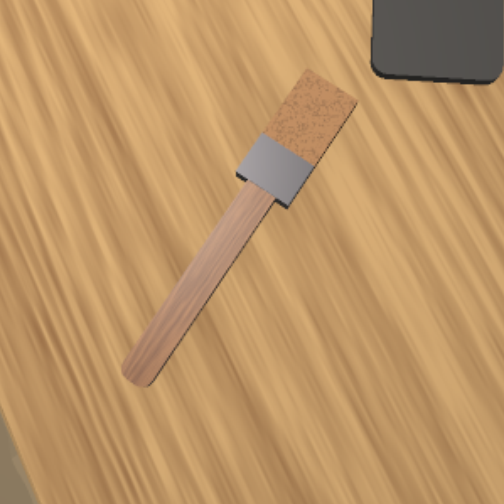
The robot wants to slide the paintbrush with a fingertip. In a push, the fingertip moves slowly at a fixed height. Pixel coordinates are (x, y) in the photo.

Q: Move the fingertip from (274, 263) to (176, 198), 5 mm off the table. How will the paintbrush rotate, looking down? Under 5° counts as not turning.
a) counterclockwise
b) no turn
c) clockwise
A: c
